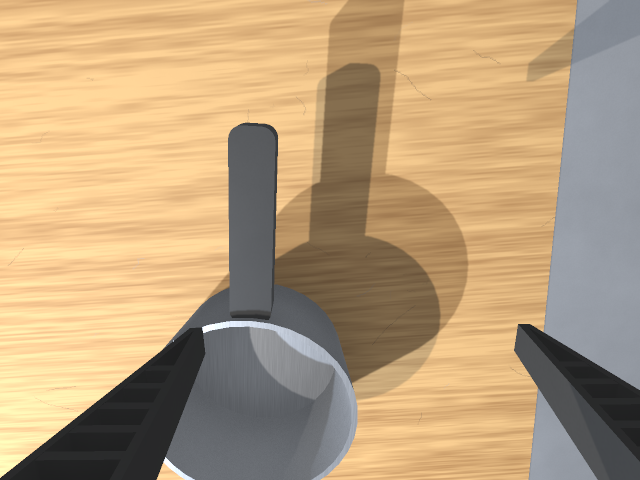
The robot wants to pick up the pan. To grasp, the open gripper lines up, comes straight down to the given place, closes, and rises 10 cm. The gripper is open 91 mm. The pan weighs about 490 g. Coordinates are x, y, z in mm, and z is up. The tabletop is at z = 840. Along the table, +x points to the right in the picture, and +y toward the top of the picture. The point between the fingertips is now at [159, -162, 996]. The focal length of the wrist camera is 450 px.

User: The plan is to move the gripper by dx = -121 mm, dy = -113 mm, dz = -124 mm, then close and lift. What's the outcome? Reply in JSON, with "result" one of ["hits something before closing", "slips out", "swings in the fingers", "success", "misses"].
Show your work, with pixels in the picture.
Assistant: Open fingertips: [78, 387] and [220, 386]
Their height above the table: 32 mm
Way in: clear.
The fingers overlap it by 30 mm from their tips.
Width at the pads: 7 mm
Once gripped, the pads press on it about 5° from head-on.
Weight: about 490 g
Center of mass: [257, 367], 60 mm horizontally from the middle of where it's gripped
The pads can hold that.
Answer: {"result": "success"}

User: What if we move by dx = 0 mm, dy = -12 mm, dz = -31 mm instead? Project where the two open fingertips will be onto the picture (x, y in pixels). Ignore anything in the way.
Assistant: [227, 322] and [476, 319]

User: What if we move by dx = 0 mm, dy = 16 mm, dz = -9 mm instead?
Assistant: [206, 277] and [509, 273]

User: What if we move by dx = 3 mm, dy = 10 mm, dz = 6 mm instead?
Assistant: [206, 319] and [541, 315]

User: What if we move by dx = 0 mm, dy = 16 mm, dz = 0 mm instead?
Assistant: [199, 292] and [524, 288]
